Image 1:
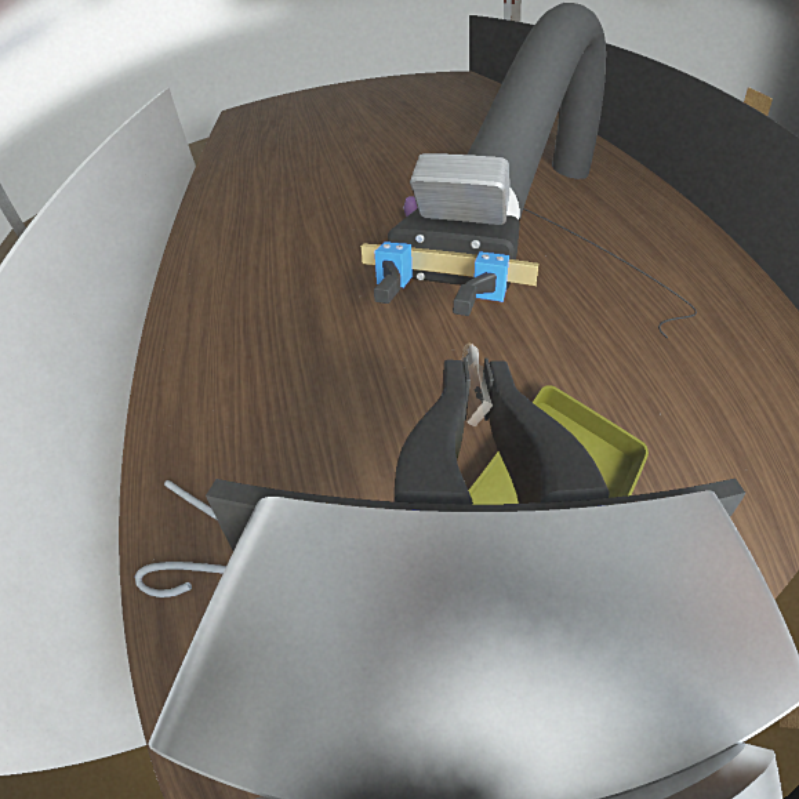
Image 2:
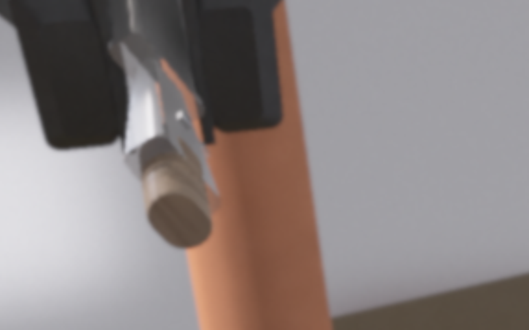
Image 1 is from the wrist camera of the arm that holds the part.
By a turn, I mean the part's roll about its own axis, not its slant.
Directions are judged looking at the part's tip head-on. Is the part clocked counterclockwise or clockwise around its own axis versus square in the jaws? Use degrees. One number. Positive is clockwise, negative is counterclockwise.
-29
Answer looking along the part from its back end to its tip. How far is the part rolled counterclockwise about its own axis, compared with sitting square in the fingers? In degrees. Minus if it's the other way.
-29
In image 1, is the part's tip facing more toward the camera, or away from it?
Away
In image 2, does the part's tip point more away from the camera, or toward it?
Toward
